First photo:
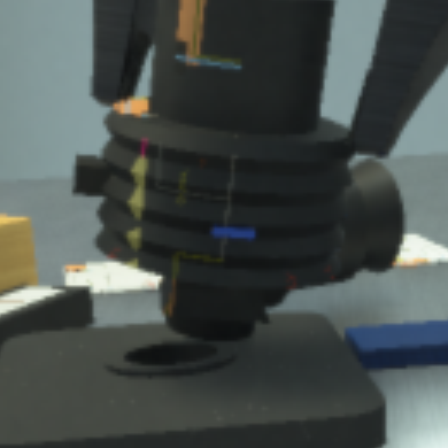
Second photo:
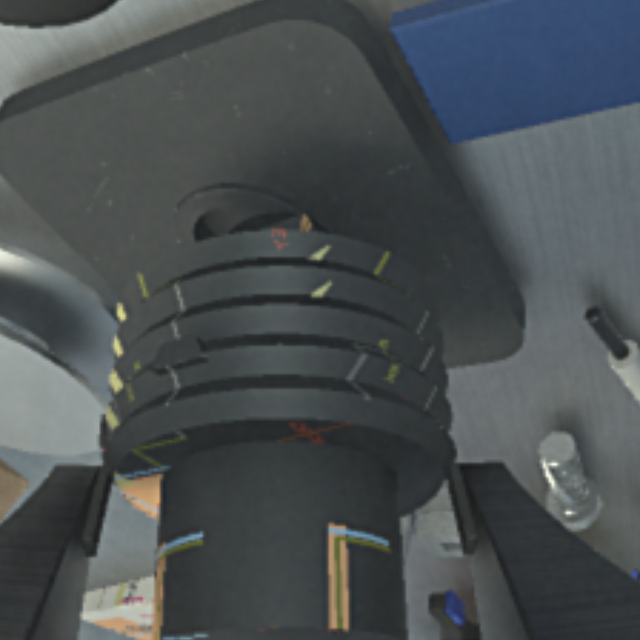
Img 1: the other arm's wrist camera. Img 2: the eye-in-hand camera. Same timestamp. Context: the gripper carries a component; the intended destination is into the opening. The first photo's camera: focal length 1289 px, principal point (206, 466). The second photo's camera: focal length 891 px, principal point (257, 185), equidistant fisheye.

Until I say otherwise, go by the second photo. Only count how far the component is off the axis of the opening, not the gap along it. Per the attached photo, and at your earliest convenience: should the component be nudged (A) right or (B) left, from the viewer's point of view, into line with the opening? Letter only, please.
B
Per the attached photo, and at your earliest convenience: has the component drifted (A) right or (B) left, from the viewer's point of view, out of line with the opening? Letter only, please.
A
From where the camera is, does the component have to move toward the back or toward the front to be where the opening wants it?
back
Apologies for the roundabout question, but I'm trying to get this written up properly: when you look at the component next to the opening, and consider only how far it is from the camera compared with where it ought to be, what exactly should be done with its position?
Move it farther from the camera
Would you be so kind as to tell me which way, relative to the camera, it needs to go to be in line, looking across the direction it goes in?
Away from the camera
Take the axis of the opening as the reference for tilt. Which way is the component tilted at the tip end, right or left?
Left
